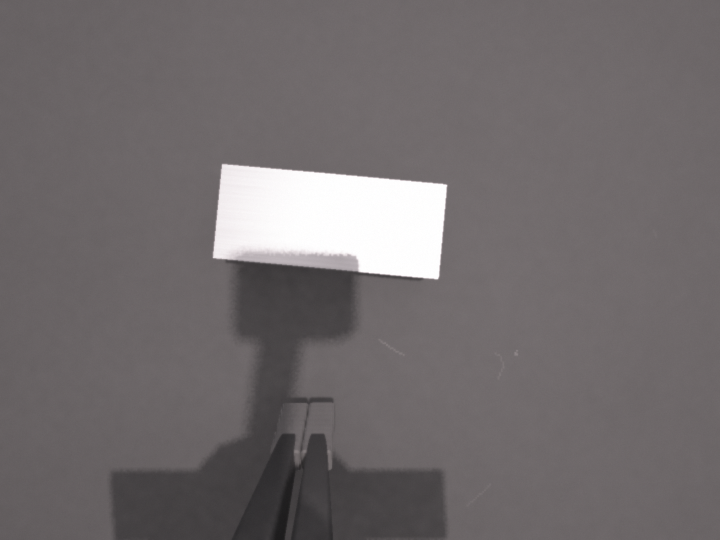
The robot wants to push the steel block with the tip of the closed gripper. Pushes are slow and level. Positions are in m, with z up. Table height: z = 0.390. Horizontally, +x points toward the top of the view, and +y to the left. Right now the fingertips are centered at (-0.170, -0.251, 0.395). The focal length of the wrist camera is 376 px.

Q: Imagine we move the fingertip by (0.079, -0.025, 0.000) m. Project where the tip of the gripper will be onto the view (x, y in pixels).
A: (382, 177)

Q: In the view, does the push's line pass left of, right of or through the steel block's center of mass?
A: Right of it

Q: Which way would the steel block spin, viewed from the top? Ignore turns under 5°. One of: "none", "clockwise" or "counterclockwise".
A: counterclockwise

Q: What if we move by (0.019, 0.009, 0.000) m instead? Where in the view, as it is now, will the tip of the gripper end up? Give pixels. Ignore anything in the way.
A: (281, 354)
